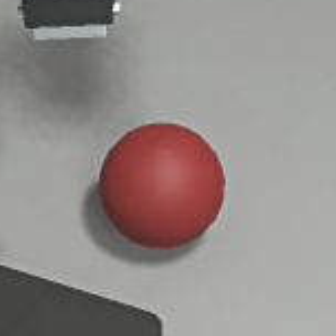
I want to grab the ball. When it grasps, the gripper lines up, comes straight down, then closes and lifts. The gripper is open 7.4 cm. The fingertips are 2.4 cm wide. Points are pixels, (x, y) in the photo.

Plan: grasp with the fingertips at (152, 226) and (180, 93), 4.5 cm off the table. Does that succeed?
No.
